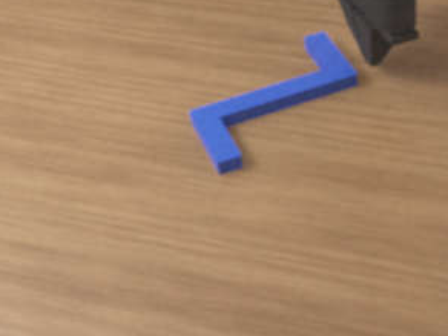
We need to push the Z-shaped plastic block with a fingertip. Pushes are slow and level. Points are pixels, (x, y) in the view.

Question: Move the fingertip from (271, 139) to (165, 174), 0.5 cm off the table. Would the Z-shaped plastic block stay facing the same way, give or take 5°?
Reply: No.
